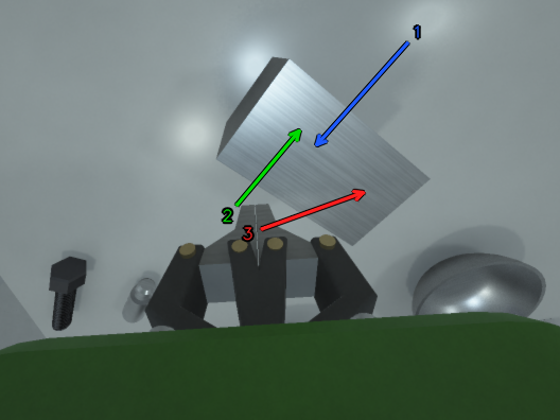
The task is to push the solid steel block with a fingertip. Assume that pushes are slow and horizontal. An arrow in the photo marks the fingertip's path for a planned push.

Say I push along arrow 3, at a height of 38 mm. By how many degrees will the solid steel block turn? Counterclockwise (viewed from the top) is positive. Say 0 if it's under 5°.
34
